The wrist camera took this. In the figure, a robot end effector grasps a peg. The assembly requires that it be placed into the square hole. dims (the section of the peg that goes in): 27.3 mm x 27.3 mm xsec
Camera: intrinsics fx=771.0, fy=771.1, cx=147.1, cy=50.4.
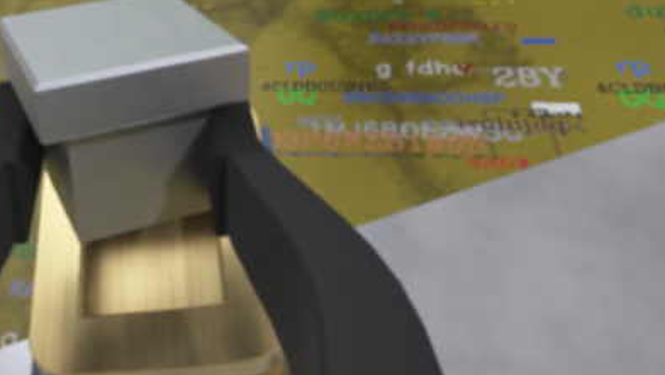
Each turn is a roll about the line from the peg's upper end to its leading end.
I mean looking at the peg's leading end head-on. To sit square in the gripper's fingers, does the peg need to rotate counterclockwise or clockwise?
counterclockwise
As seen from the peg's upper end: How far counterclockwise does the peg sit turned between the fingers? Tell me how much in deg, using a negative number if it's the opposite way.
19
